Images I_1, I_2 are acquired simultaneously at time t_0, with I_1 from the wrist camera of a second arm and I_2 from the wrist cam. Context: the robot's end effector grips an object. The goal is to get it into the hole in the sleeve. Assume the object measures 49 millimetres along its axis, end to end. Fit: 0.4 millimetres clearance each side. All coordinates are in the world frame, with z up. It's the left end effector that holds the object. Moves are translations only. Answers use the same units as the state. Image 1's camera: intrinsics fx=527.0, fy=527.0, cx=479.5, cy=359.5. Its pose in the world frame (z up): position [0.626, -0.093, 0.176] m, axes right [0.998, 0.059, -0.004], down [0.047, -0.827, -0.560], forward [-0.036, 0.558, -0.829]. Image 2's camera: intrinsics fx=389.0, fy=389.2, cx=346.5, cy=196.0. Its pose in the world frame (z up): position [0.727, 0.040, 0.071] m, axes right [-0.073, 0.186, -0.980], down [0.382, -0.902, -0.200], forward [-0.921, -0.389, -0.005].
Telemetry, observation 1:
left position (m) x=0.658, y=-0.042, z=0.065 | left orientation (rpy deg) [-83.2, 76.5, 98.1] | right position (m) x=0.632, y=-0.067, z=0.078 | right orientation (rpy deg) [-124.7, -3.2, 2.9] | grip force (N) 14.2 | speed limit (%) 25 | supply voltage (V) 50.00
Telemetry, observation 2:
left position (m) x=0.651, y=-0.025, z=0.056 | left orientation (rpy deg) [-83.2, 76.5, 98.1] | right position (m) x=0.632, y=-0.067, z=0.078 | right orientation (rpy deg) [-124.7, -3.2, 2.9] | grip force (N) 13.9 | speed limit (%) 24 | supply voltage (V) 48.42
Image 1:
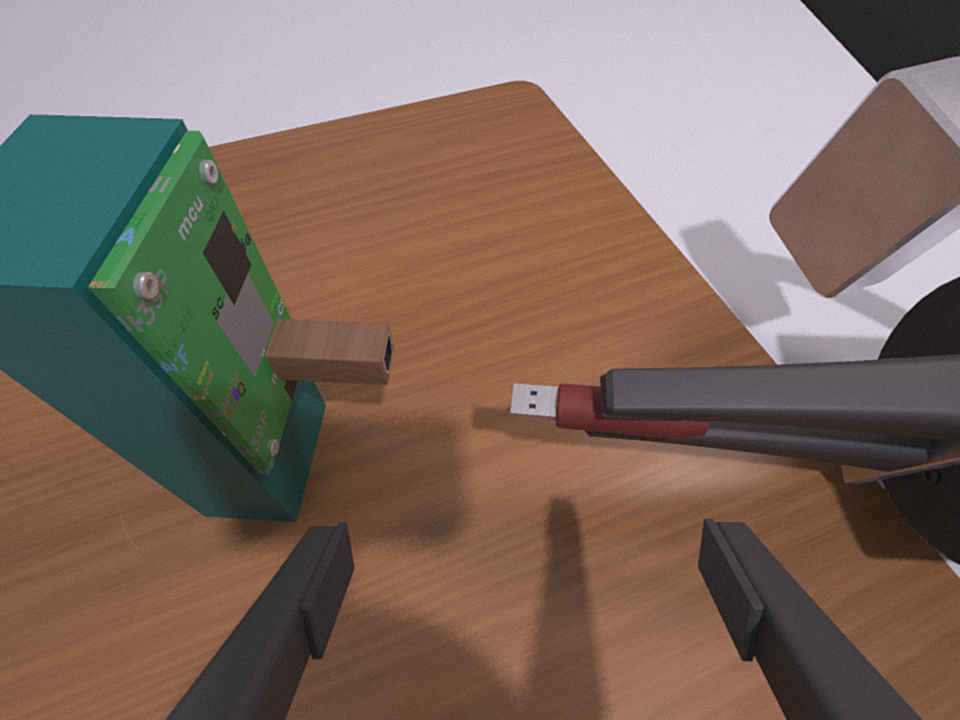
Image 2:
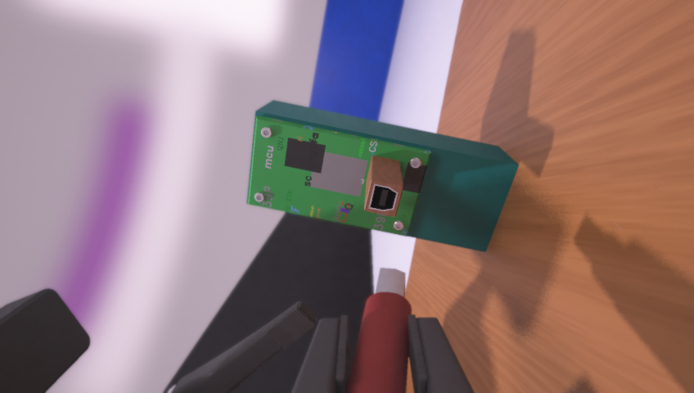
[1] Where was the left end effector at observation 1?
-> x=0.658, y=-0.042, z=0.065
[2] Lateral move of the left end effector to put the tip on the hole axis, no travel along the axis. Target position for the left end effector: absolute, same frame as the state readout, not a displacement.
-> x=0.651, y=-0.015, z=0.061
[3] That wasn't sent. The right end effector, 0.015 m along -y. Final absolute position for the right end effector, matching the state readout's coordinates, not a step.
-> x=0.632, y=-0.082, z=0.078
